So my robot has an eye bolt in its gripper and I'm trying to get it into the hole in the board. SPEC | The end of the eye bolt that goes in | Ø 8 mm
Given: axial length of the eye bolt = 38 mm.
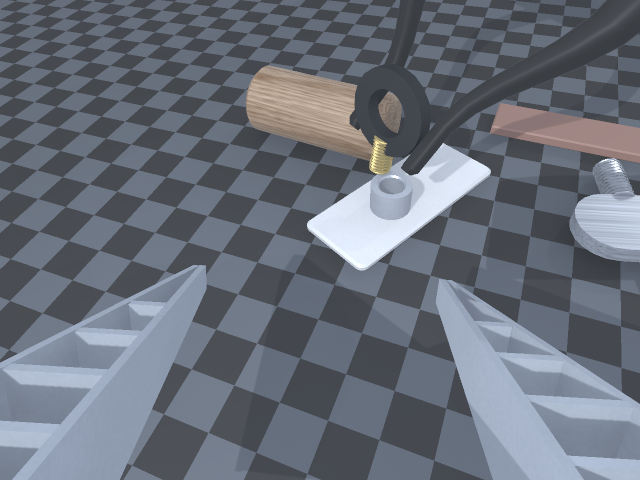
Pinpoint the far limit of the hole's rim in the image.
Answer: [392, 176]
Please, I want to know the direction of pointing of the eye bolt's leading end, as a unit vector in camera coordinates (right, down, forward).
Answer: [-0.07, 0.69, 0.72]
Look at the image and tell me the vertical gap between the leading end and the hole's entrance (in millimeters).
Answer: 2 mm
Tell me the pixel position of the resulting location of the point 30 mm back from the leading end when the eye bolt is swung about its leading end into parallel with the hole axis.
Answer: [383, 93]
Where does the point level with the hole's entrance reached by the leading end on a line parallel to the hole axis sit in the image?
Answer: [379, 171]
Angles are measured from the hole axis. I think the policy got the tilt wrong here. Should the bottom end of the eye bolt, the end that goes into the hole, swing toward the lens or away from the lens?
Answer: away
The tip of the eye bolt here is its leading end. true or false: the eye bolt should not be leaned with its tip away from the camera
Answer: false
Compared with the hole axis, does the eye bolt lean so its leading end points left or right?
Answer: Left
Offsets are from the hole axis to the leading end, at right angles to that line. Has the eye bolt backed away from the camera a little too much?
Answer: Yes
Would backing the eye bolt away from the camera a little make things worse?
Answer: Yes
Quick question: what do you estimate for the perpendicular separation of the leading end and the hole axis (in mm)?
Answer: 8 mm
